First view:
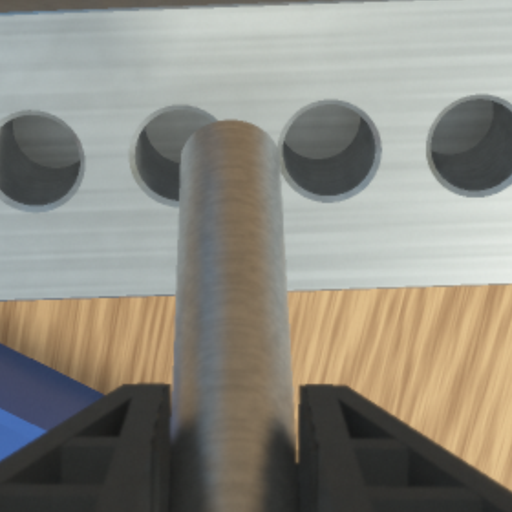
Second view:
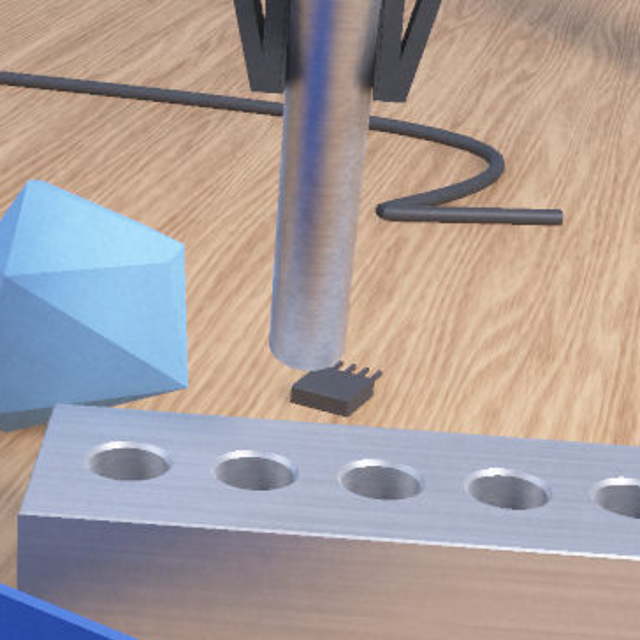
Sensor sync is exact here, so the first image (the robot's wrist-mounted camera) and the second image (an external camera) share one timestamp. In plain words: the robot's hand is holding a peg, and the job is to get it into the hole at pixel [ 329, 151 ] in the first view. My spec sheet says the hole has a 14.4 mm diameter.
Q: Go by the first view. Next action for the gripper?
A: Swing the peg's rear end 22° toward the top of the picture, pivoting on its tip. Move the peg 15.3 mm to the right and 3.5 mm toward the bottom of the picture. Then push it straight in.
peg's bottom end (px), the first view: [230, 162]
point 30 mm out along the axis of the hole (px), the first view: [344, 198]
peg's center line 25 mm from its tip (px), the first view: [231, 275]
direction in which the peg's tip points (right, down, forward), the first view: [0.00, -0.66, 0.76]
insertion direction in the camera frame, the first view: [0.01, -0.33, 0.94]
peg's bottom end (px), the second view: [307, 343]
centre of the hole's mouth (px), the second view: [381, 479]
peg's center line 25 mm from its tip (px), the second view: [316, 237]
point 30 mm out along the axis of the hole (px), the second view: [396, 325]
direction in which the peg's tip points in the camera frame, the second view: [-0.04, 0.74, 0.67]
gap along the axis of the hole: 23.7 mm
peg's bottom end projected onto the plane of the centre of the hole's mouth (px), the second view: [297, 463]
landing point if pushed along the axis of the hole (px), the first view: [230, 128]
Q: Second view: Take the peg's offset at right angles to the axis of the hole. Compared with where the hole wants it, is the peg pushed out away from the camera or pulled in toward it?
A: Pushed out
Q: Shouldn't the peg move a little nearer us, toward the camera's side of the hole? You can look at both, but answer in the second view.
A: Yes
